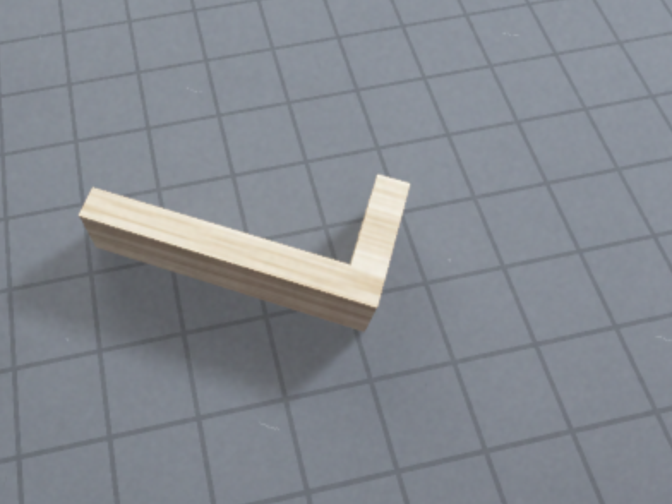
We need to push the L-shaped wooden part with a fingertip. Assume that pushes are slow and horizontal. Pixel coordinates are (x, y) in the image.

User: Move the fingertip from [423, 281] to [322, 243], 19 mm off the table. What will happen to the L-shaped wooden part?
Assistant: It slides, and turns counterclockwise by about 10° (seen from above).
